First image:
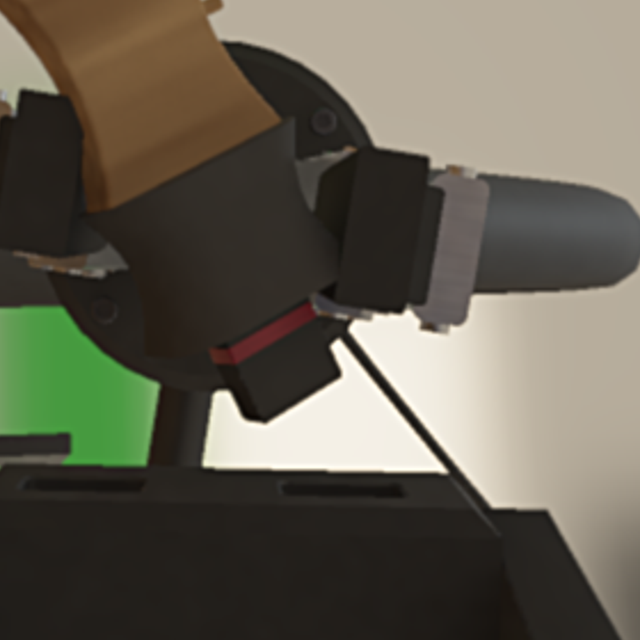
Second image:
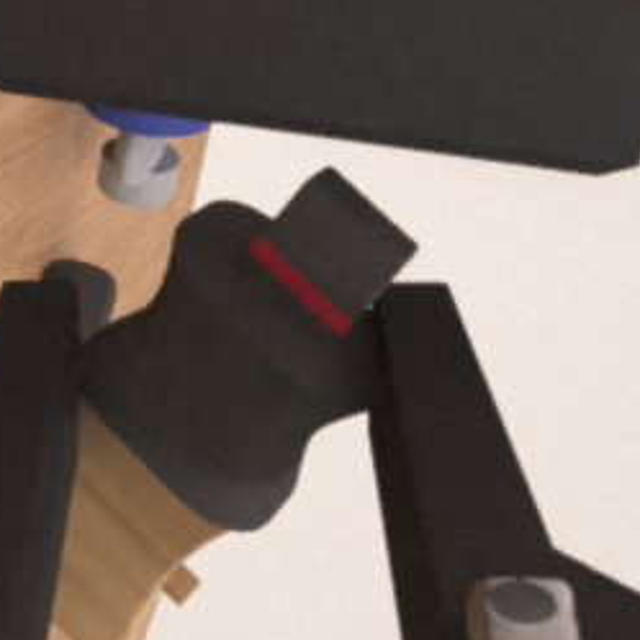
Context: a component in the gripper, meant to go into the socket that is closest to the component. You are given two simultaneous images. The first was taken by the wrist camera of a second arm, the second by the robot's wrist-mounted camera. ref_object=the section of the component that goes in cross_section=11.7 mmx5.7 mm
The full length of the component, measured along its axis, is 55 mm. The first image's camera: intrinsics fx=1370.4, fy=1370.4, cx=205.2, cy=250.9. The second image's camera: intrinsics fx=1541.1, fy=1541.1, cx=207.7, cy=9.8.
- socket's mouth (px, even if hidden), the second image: (433, 109)
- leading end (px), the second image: (365, 212)
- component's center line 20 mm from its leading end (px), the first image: (220, 241)
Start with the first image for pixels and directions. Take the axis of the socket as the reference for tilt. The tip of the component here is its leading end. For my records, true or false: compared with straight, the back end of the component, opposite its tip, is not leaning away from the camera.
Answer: True
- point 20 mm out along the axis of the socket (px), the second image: (394, 298)
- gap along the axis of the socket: 9.1 mm
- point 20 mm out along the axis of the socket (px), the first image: (346, 308)
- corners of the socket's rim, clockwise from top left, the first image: (280, 480), (397, 482), (406, 497), (283, 495)
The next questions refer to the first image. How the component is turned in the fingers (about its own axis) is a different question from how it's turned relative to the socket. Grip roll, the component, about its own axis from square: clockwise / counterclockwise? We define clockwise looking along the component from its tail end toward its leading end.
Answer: counterclockwise
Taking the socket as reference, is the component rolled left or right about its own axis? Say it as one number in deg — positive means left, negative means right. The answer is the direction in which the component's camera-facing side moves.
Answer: -26
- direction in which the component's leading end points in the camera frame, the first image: [0.42, 0.90, 0.14]
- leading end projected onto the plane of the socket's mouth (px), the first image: (292, 478)
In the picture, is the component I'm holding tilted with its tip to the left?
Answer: No
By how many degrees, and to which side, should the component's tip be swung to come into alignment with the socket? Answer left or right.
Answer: 25 degrees, left
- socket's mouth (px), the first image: (341, 488)
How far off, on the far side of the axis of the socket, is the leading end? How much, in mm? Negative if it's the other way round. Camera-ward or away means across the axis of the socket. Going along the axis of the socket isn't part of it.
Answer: 4.4
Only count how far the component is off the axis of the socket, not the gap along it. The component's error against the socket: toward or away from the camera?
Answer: Away
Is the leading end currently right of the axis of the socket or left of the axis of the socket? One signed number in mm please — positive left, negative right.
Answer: 5.5
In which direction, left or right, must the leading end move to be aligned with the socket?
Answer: right
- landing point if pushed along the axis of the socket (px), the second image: (383, 121)
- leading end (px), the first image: (294, 399)
